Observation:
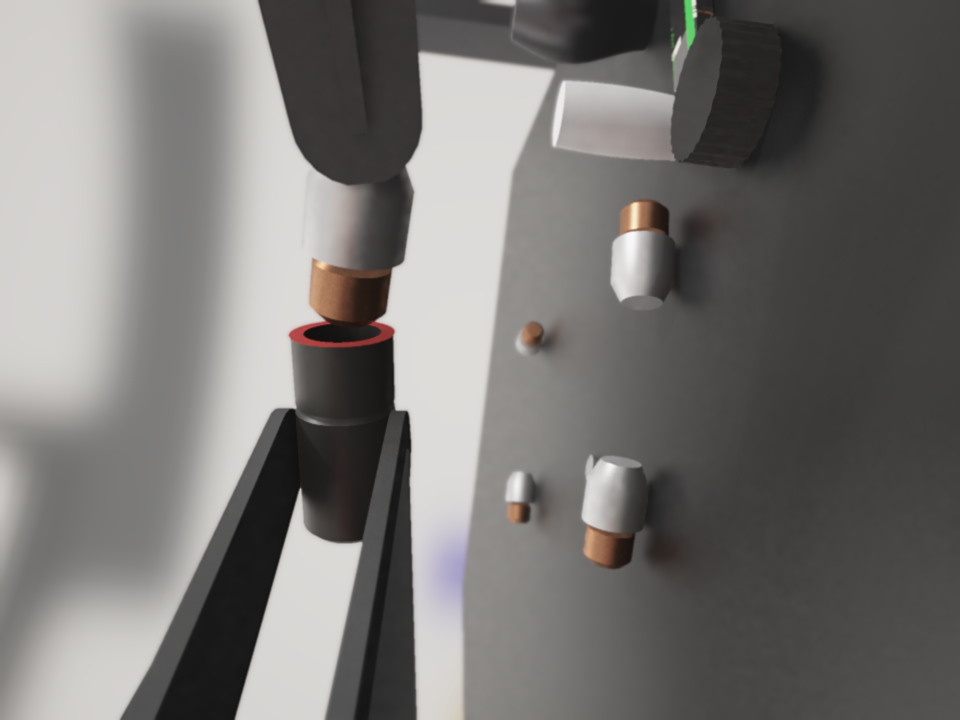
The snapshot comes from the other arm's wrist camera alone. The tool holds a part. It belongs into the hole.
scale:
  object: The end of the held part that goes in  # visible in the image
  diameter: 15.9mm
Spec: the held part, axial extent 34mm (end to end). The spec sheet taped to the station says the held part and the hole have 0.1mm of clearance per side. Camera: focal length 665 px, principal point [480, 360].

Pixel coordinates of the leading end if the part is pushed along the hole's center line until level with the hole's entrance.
[347, 334]

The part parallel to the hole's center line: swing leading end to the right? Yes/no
yes

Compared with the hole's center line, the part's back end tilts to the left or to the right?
right

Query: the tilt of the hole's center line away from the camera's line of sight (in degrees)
75

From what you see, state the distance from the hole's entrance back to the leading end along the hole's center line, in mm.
4.0

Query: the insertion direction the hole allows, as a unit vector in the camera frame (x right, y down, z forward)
[-0.02, 0.95, 0.30]

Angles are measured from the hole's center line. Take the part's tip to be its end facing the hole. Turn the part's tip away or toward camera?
toward

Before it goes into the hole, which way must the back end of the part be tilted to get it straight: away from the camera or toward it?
The back end must be tilted 11° away from the camera.

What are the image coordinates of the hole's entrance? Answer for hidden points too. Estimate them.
[342, 332]

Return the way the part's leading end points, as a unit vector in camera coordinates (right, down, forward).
[-0.19, 0.88, 0.44]

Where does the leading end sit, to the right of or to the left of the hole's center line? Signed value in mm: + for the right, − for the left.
+1.1

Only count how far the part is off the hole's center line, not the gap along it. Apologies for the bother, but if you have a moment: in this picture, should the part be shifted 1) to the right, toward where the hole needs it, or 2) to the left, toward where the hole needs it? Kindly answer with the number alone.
2

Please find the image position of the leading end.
[347, 315]

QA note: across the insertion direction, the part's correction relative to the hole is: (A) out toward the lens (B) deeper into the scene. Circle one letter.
B

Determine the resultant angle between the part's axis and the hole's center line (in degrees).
14
